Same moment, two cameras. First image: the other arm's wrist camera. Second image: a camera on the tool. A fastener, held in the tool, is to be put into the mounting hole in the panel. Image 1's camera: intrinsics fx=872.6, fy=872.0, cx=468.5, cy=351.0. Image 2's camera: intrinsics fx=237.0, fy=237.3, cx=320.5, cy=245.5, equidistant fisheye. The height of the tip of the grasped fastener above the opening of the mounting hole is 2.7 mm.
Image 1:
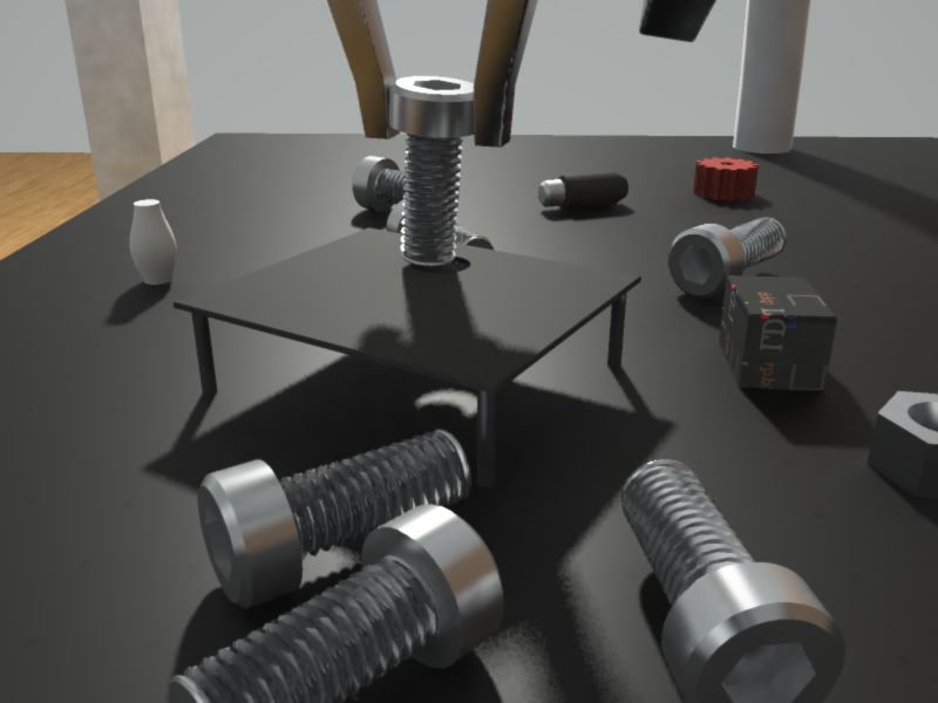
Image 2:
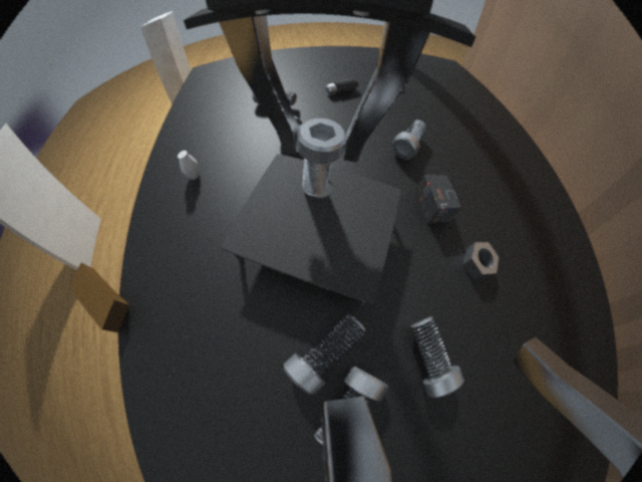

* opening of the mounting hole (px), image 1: [441, 264]
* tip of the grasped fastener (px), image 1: [427, 257]
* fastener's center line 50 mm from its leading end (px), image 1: [435, 119]
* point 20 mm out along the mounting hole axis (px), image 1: [440, 210]
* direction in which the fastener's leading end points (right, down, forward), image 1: [-0.07, 0.88, 0.47]
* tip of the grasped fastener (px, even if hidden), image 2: [314, 186]
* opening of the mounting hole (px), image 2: [319, 187]
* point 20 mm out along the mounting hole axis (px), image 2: [320, 171]
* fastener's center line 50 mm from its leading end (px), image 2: [320, 144]
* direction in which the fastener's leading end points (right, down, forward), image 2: [-0.10, 0.35, 0.93]
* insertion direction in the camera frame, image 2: [-0.02, 0.40, 0.91]
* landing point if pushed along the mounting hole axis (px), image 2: [314, 188]
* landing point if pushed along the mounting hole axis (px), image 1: [428, 264]
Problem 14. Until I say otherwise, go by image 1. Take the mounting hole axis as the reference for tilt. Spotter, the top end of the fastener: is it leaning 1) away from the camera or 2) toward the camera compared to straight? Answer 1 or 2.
2
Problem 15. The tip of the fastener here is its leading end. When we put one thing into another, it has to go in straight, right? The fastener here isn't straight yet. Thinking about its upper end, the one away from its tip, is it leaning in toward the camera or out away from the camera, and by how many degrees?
In toward the camera, 5 degrees.
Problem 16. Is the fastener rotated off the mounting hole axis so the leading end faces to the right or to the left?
left
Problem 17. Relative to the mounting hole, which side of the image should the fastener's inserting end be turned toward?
Right
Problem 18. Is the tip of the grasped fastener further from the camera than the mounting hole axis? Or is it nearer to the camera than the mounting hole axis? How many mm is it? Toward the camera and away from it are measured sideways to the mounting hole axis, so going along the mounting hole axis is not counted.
nearer, 0.4 mm
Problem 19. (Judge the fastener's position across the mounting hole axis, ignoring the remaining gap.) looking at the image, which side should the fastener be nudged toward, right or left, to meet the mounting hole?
right
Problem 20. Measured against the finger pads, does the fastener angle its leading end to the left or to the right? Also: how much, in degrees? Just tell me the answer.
left, 6°
